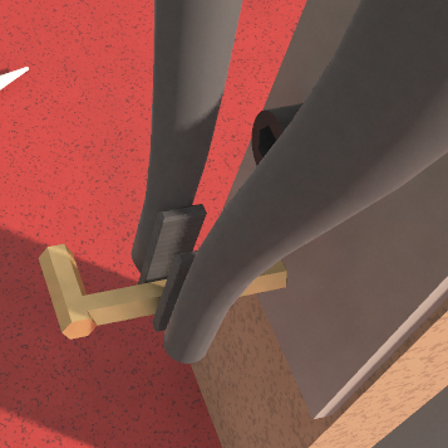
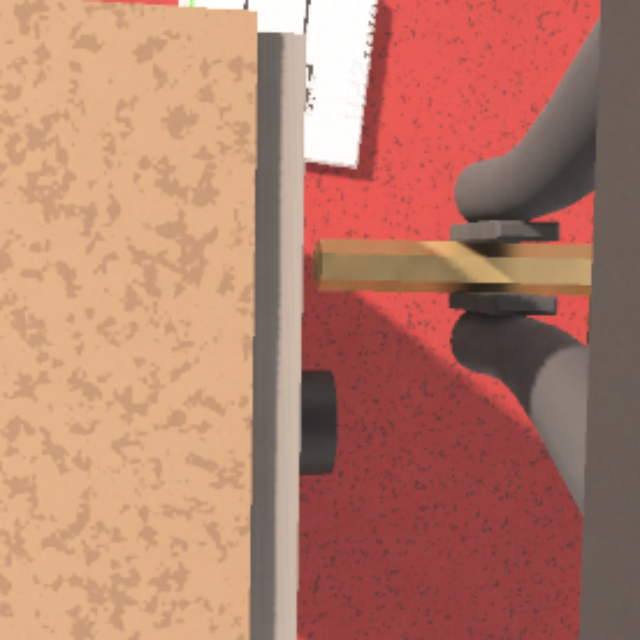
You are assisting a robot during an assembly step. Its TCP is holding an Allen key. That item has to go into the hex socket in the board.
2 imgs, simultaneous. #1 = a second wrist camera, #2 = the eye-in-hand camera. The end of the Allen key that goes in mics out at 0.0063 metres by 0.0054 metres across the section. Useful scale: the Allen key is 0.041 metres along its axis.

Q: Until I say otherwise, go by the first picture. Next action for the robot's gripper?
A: Twist the Allen key 4.3° clockwise, as seen from its rear end. Move the Allen key 22.3 mm up in the image and 2.2 mm closer to the camera. Then slide it straight in.
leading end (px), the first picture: [280, 272]
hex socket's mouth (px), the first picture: [267, 144]
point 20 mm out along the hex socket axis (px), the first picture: [156, 164]
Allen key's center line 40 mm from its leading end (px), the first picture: [62, 316]
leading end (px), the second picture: [315, 264]
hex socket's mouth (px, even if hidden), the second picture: [329, 422]
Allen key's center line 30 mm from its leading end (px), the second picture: [554, 269]
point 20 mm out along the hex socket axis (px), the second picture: [502, 422]
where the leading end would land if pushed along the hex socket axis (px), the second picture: [314, 264]
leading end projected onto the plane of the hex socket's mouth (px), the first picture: [281, 272]
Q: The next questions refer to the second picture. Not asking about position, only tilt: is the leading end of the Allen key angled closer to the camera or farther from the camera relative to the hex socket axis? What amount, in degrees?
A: 0.0°
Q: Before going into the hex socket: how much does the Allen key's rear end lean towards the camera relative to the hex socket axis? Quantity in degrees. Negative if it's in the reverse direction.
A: 0.0
